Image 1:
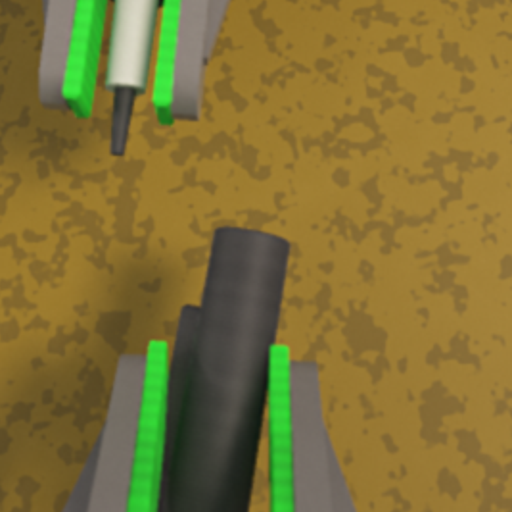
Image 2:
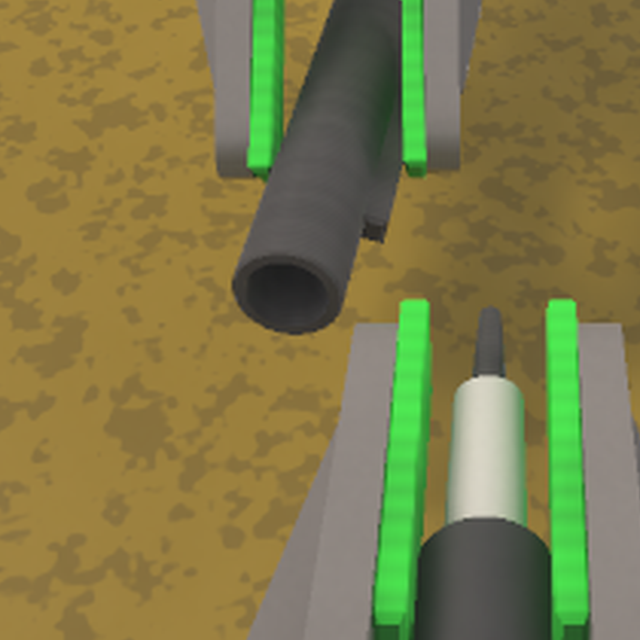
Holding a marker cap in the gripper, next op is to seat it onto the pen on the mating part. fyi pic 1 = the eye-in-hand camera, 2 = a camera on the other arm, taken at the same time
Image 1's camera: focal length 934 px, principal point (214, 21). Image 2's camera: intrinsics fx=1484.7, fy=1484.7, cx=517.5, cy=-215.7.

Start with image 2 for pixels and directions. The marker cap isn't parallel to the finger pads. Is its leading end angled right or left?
Left
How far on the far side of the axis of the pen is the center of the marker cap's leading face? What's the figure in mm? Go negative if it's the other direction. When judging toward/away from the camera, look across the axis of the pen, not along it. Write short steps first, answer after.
Image 2: leading end at (286, 295), pen at (490, 314)
Image 1: leading end at (252, 235), pen at (116, 154)
Let g be the gap along the axis, d the offset away from image 2's camera, and s the offset to the right in image 2
s ≈ -18.0 mm
In image 2 it looks 1.4 mm out along the axis: 0.72 g - 0.69 d - 0.07 s = 1.4
In image 1 it looks 8.6 mm out along the axis: 0.98 g + 0.21 d + 0.06 s = 8.6
Solving: g = 8.1 mm, d = 8.3 mm
Answer: 8.3
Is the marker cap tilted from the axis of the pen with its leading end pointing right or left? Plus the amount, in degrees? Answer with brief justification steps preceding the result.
Leading end at (286, 295)
30 mm back along its center line: (351, 90)
If it were straight, that would be at (324, 89)
The difference has a component of 26.1 px right
At about 9.16 px/mm, that's 26.1 / 9.16 = 2.8 mm
Its tail end leans asin(2.8 / 30) = 5° that way, so its leading end points left
Answer: Left, 5°
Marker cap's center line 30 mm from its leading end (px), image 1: (211, 479)
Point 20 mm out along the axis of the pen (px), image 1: (96, 311)
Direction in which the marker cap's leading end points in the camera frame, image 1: [0.19, -0.92, 0.36]
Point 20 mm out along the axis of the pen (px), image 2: (493, 157)
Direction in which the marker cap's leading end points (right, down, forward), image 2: [-0.10, 0.44, -0.89]
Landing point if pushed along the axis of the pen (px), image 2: (273, 365)
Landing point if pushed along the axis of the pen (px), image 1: (257, 176)
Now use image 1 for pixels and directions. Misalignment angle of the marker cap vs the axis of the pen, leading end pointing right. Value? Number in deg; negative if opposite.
5
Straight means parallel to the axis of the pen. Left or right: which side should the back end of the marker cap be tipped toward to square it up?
Right
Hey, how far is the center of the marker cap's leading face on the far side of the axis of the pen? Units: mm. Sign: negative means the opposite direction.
4.6
